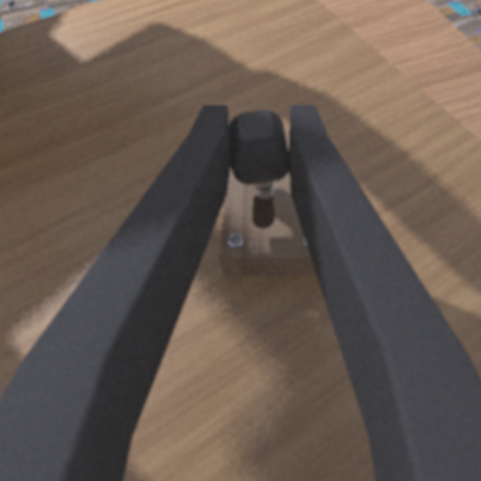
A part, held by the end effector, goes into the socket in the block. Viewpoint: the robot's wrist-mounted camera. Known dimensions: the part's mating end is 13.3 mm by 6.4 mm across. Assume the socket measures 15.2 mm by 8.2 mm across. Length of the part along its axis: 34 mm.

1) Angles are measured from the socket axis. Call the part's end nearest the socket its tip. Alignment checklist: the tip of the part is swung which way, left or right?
right

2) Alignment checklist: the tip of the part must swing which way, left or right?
left

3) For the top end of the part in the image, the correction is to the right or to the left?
right

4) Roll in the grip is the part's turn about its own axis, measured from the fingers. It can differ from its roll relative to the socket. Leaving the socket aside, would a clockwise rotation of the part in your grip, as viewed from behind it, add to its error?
No

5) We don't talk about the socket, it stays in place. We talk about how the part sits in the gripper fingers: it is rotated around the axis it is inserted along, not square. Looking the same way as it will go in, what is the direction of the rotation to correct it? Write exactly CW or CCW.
CW

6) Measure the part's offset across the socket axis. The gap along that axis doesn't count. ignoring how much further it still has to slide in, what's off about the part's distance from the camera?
it's too far

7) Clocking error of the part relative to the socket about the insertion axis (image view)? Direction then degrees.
CCW 7 deg
